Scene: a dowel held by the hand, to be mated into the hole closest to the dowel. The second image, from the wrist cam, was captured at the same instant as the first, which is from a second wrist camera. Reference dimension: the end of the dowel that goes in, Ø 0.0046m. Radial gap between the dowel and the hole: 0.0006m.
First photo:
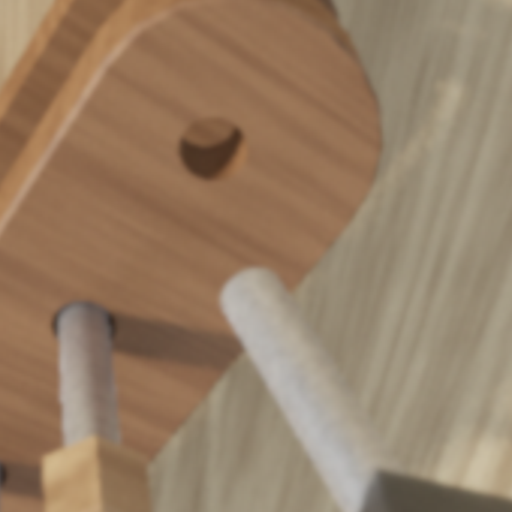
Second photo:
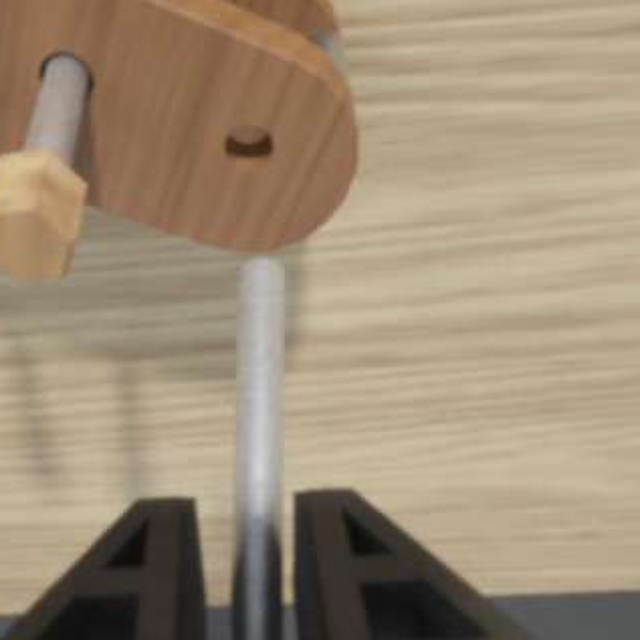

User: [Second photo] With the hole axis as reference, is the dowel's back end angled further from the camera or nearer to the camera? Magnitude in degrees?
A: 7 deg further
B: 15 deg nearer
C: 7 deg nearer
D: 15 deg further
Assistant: D
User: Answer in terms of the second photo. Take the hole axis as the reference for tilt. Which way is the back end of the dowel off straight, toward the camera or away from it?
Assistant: Away from the camera, by 15°.
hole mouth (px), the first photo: (213, 149)
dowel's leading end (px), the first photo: (251, 294)
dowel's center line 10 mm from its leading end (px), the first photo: (307, 385)
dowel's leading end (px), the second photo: (261, 272)
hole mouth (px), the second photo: (249, 148)
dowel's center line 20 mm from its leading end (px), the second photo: (258, 453)
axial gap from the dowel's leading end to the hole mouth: 23.2 mm
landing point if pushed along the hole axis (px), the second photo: (257, 146)
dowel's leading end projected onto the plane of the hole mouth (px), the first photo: (213, 138)
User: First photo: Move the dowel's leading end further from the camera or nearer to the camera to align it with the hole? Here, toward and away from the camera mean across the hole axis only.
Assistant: further
